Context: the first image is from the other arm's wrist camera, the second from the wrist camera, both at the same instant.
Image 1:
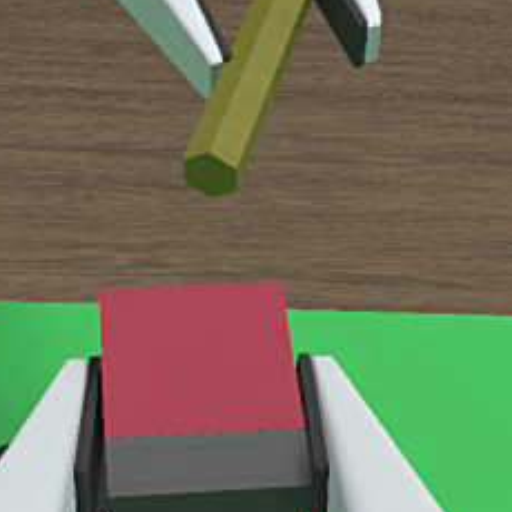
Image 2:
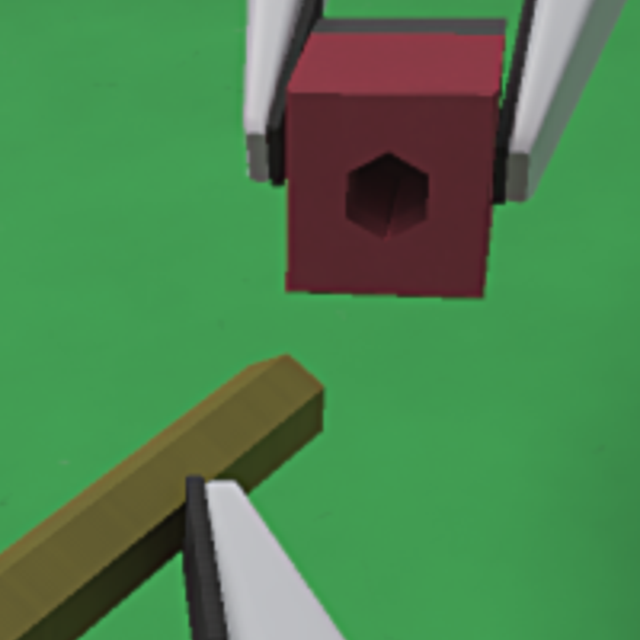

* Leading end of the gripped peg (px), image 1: (209, 175)
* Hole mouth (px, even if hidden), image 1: (188, 343)
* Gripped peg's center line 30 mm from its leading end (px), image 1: (272, 26)
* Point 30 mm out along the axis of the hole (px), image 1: (168, 142)
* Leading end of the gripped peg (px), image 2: (286, 397)
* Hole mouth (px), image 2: (386, 196)
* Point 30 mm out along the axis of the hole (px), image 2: (353, 331)
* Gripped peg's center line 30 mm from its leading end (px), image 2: (68, 572)
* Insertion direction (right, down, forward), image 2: [0.23, -0.52, 0.82]
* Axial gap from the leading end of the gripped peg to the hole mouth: 30.1 mm
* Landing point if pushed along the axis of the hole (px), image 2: (329, 255)
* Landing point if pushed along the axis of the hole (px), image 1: (233, 373)
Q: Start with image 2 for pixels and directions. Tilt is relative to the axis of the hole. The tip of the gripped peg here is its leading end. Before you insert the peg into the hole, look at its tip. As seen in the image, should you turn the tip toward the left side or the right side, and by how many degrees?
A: The left side, 21 degrees
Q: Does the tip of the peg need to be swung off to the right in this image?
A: No.
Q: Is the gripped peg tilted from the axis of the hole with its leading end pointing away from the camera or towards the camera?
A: Towards
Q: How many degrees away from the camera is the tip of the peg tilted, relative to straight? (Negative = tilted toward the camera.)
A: -5°
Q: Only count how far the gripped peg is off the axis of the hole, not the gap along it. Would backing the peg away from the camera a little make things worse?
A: Yes
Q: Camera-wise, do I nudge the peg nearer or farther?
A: nearer
